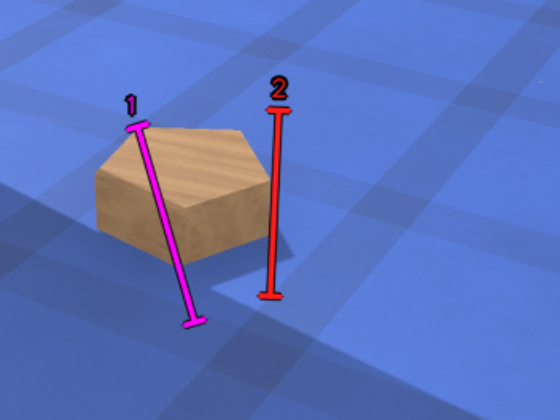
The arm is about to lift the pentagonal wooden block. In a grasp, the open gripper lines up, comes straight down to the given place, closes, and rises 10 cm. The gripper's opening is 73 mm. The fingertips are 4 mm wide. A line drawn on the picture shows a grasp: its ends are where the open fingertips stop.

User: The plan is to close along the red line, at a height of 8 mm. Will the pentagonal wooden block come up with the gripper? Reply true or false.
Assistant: false
